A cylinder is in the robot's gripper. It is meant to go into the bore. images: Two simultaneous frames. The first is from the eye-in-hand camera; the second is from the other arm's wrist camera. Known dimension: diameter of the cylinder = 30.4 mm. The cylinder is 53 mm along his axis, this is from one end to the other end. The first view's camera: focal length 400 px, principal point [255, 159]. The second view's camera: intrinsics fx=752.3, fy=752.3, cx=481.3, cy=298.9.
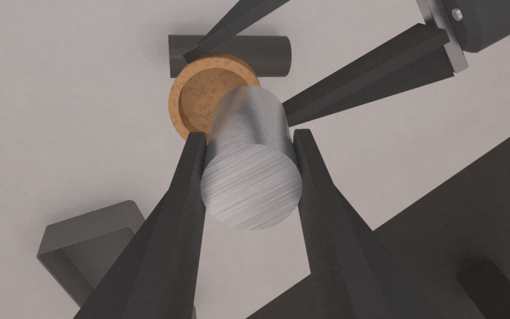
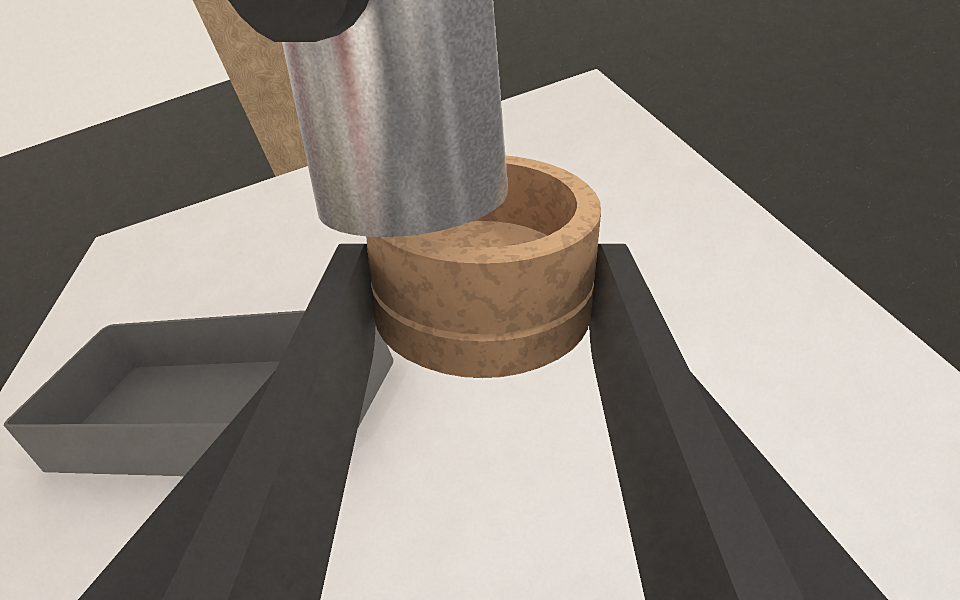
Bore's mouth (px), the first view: [217, 107]
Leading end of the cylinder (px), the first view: [249, 120]
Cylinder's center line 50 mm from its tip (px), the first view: [251, 183]
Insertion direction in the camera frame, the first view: [-0.06, -0.35, 0.93]
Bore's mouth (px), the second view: [482, 200]
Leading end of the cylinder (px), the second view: [413, 198]
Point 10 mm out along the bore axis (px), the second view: [482, 145]
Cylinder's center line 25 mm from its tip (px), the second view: [389, 34]
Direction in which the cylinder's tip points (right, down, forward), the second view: [0.09, 0.88, 0.47]
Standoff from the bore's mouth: 4.8 mm
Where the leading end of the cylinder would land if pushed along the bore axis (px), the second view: [414, 224]
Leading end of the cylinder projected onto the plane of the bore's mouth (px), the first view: [248, 117]
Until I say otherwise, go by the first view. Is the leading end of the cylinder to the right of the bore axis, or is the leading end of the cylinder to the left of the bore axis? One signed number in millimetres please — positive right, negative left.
13.3
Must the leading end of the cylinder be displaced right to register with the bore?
No
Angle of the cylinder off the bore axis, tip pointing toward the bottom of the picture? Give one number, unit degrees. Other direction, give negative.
-8
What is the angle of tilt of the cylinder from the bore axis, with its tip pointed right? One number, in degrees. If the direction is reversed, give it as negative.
2
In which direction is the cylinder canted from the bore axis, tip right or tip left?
Right
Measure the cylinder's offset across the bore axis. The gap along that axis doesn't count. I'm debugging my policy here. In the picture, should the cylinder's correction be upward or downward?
Upward
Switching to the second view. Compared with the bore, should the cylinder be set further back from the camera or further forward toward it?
Further back
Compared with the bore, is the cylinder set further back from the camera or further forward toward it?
Further forward
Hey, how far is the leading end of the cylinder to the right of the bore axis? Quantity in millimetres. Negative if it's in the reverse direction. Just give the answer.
-11.5
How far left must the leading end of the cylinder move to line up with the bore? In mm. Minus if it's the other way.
-11.5
